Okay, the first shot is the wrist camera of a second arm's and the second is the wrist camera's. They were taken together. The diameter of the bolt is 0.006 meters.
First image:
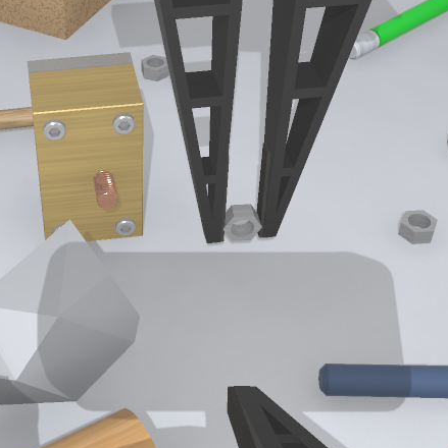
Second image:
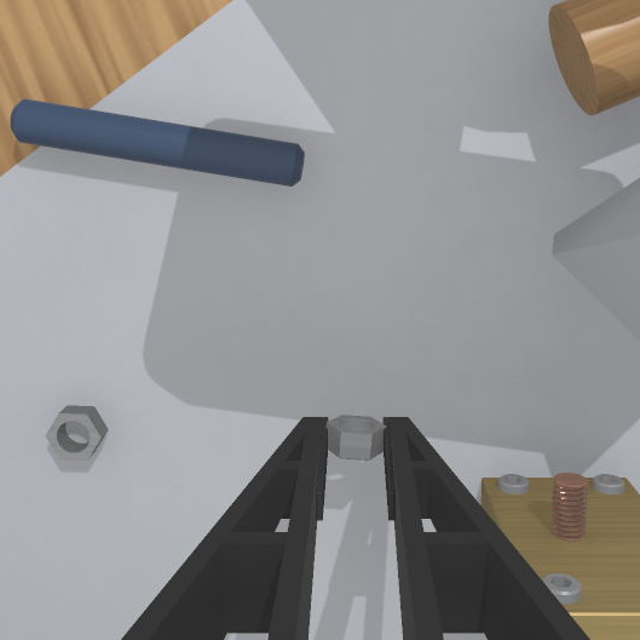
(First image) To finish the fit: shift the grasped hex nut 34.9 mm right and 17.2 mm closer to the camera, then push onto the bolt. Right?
Not yet. That move goes the wrong way. Swing the grasped hex nut's rear end 4° right, pivoting on its leading end. Shift the grasped hex nut 34.9 mm left and 17.2 mm closer to the camera. Then guide it straight on.
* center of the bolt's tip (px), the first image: (107, 201)
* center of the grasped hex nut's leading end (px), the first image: (239, 216)
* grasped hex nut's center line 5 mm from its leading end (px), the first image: (242, 228)
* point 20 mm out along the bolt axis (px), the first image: (116, 250)
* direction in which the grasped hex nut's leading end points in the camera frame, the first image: [-0.04, -0.69, 0.73]
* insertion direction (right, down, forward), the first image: [-0.11, -0.67, 0.73]
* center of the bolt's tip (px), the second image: (570, 478)
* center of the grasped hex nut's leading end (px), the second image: (354, 450)
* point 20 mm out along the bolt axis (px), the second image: (575, 368)
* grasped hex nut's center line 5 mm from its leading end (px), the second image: (356, 424)
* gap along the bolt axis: 1.5 mm
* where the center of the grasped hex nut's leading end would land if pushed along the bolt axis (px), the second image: (354, 458)
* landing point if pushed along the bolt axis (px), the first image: (238, 212)
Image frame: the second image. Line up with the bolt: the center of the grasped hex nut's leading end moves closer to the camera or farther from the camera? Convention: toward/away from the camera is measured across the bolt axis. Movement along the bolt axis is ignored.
closer
